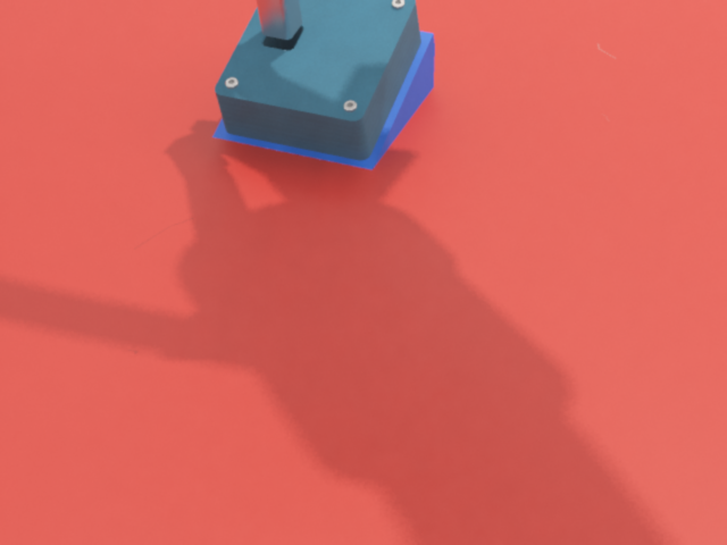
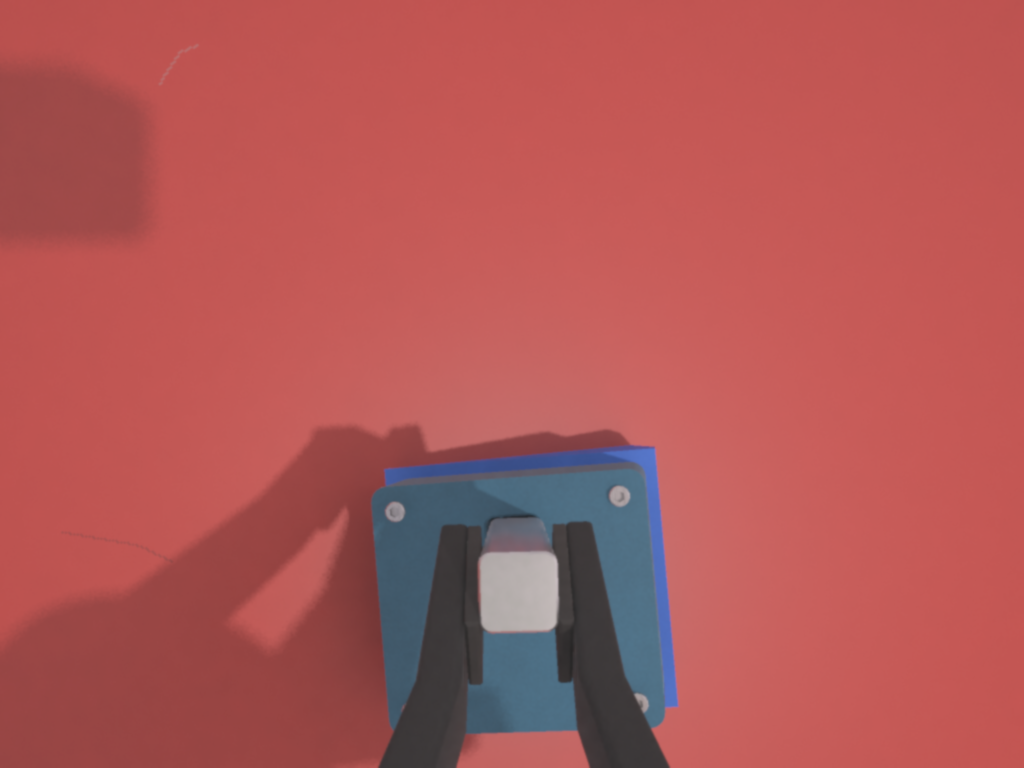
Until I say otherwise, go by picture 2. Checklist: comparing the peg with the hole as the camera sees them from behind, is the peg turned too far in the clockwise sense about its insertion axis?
Yes
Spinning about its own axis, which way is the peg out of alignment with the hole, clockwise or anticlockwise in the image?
It's out clockwise.
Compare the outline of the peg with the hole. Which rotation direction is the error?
Clockwise
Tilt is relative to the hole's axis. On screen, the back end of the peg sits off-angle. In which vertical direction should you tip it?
Down
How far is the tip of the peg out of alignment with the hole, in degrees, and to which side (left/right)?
9 degrees, left
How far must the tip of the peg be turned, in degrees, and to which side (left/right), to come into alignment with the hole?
9 degrees, right
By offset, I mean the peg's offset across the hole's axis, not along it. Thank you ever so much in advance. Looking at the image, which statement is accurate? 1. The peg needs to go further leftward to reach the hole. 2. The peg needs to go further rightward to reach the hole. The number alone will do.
1
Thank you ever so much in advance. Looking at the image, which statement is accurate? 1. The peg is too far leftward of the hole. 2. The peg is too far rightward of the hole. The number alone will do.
2
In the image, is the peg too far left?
No
